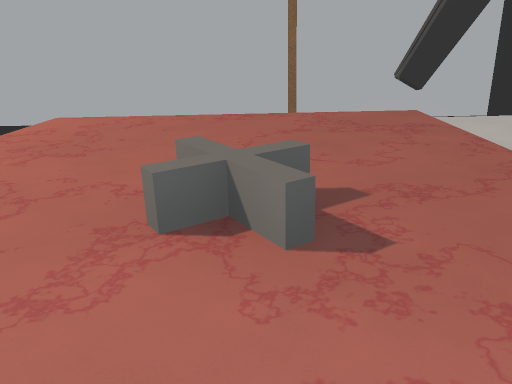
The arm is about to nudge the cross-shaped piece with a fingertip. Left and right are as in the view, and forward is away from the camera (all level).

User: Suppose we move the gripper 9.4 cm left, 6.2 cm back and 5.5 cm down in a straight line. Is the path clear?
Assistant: No.
